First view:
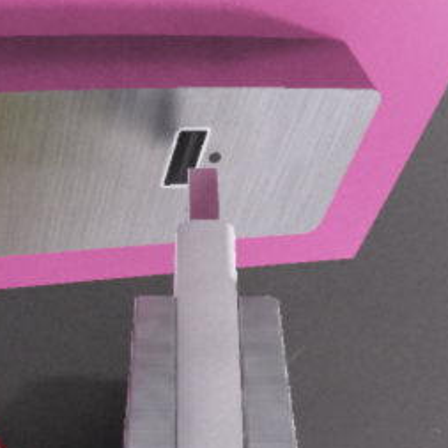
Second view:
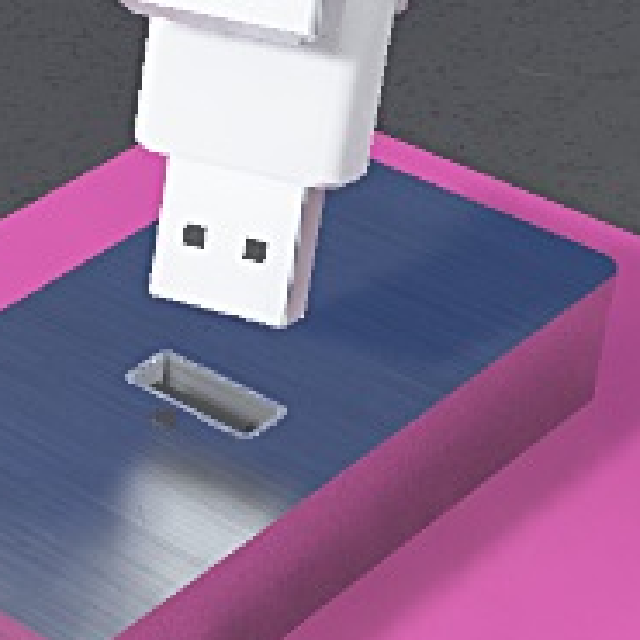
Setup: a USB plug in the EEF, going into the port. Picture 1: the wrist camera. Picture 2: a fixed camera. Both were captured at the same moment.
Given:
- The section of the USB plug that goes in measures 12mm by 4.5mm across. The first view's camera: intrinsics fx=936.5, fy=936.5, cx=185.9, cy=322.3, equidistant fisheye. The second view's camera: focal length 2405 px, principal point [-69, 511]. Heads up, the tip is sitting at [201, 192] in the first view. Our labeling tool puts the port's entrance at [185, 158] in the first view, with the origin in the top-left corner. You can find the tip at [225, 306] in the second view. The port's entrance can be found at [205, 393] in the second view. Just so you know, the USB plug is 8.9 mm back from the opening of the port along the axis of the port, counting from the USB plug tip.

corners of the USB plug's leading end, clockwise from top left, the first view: [188, 166], [218, 167], [213, 216], [185, 216]
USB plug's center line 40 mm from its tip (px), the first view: [206, 426]
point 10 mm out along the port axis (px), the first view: [203, 202]
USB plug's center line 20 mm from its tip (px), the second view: [263, 60]
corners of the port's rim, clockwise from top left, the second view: [129, 377], [166, 353], [282, 410], [245, 436]
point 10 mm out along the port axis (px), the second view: [212, 291]
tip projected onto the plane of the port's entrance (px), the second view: [219, 397]
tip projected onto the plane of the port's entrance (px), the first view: [184, 153]

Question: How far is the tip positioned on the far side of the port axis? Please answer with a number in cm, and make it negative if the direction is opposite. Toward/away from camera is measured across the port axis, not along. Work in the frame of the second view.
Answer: -0.03

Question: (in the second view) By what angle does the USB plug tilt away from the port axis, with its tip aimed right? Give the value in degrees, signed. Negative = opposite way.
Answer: -4

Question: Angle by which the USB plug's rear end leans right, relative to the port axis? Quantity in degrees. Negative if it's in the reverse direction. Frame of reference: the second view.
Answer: 4

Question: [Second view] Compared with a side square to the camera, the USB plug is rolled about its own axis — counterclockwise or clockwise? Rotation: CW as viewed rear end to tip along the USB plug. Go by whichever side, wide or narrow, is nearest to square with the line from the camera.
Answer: clockwise

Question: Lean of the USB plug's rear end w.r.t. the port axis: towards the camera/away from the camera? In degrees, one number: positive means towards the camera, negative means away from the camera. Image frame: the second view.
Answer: -16

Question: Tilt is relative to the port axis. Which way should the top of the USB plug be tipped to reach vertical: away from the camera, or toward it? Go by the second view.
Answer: toward

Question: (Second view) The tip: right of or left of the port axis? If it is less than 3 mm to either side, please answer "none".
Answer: none

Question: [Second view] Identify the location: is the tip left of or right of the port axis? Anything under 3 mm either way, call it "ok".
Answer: ok

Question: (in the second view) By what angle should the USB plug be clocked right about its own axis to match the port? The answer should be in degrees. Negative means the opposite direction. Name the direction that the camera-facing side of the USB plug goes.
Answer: -13
